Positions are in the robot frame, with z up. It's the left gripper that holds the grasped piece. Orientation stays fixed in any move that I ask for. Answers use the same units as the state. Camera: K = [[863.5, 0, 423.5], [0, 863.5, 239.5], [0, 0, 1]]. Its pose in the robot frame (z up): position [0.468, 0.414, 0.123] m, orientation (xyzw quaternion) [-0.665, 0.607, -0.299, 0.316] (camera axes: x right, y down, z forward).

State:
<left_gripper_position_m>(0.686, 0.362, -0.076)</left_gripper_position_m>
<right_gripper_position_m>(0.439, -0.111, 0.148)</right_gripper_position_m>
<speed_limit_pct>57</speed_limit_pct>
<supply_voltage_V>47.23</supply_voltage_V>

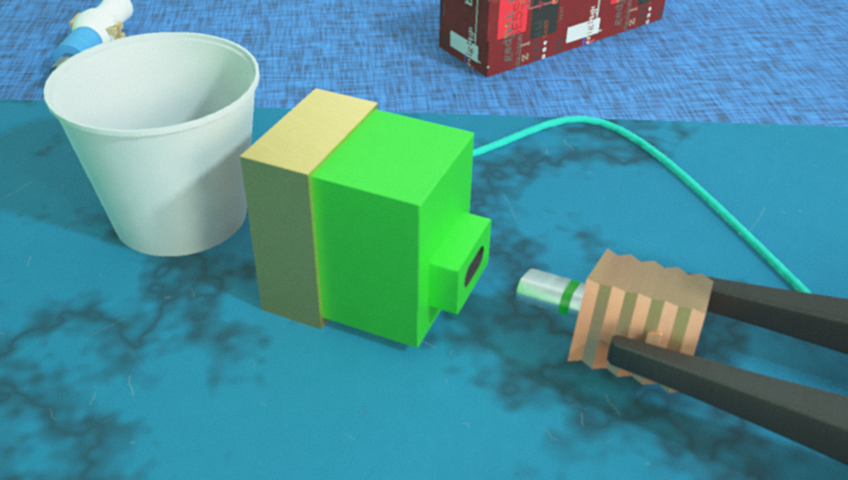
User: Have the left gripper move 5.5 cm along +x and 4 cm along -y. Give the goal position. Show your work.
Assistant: Now at (0.686, 0.362, -0.076)
Move by (0.055, -0.040, 0.000)
x: 0.686 + 0.055 = 0.741
y: 0.362 - 0.040 = 0.322
z: -0.076 + 0.000 = -0.076
Answer: (0.741, 0.322, -0.076)

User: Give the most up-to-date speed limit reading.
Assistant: 57%
